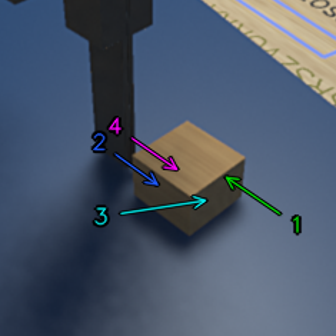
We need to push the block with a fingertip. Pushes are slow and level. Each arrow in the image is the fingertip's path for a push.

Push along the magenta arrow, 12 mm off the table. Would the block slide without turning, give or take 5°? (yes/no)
yes
